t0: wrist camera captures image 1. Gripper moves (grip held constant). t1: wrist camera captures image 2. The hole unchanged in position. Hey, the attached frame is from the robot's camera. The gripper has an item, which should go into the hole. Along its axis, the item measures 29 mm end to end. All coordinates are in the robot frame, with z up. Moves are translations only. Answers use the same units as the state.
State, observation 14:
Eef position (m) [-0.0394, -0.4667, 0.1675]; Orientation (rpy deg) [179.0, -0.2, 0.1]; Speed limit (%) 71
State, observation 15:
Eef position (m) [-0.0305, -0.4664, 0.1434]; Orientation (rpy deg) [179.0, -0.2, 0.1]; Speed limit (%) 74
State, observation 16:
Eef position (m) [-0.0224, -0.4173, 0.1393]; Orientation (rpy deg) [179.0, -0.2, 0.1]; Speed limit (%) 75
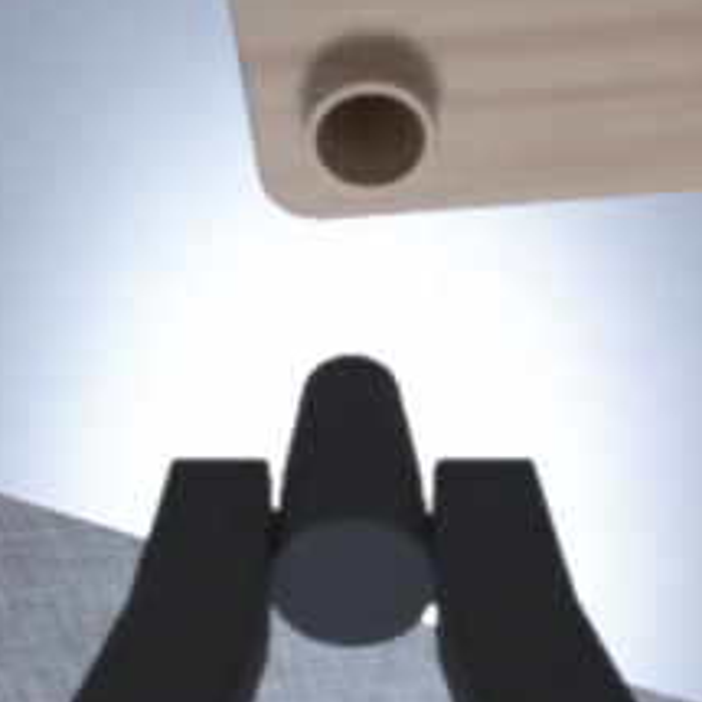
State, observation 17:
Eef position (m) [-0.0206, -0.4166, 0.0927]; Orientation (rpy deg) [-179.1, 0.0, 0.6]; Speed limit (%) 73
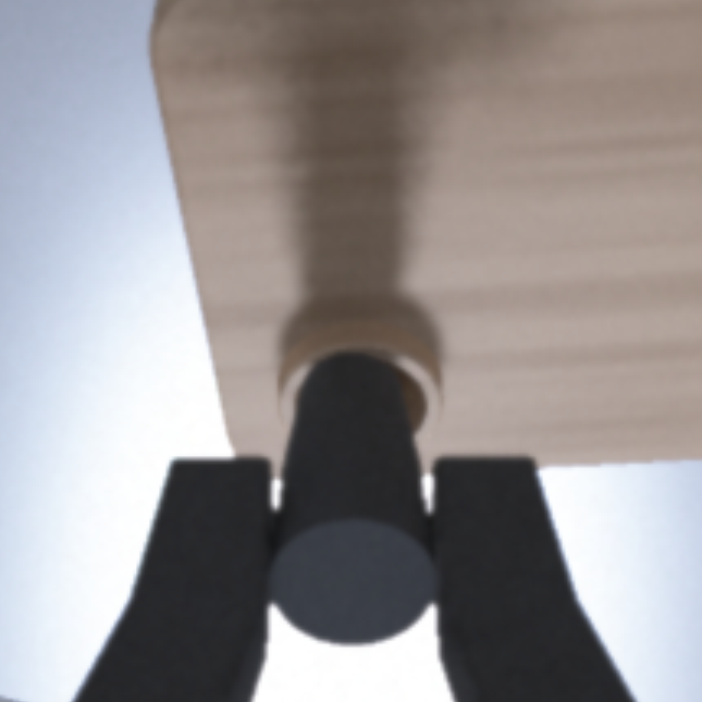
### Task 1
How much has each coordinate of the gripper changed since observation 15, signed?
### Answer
[0.0099, 0.0498, -0.0507]
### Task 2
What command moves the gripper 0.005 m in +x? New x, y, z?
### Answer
[-0.0156, -0.4166, 0.0927]
